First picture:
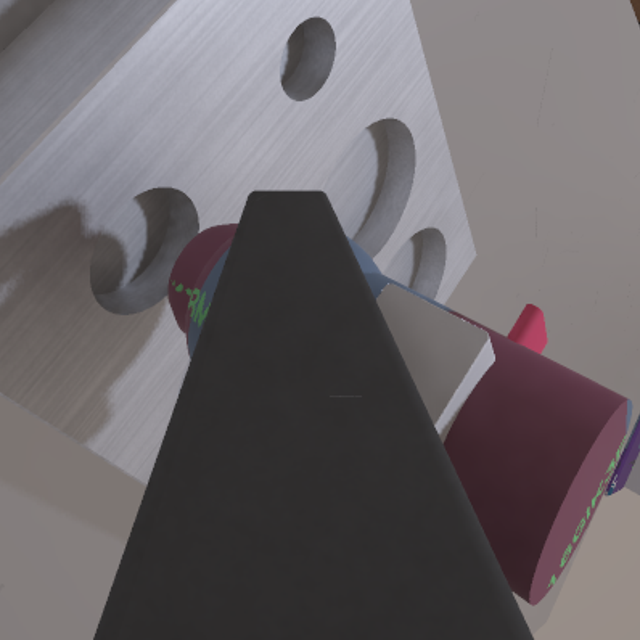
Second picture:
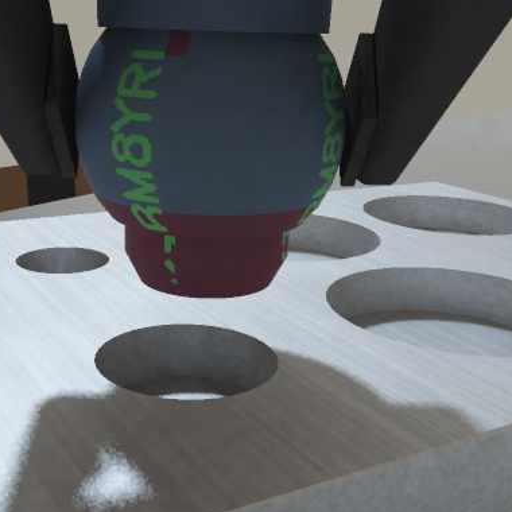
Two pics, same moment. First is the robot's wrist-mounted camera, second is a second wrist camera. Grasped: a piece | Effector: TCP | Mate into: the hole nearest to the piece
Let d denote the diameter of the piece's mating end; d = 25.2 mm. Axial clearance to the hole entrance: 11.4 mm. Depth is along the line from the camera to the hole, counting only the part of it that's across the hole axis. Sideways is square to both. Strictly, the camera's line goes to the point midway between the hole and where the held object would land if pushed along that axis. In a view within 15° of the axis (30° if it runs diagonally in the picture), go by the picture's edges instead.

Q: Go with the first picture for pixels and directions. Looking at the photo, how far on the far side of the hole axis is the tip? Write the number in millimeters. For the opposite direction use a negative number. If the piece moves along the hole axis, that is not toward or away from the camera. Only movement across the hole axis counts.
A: 5.8

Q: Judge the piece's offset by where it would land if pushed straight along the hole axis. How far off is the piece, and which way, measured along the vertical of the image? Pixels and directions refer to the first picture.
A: 2.8 mm toward the top
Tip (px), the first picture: (206, 272)
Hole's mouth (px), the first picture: (147, 251)
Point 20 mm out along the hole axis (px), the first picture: (214, 293)
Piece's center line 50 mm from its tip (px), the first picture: (413, 397)
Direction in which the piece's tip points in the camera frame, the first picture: [-0.73, -0.32, 0.60]
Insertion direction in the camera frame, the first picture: [-0.73, -0.32, 0.60]
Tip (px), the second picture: (205, 276)
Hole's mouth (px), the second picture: (186, 357)
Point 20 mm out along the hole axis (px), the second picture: (189, 232)
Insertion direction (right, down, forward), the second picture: [-0.03, 0.91, 0.41]
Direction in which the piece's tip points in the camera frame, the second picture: [-0.03, 0.91, 0.41]
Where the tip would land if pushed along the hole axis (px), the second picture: (203, 343)
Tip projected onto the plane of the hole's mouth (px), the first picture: (170, 250)

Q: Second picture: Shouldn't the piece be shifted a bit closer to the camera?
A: Yes
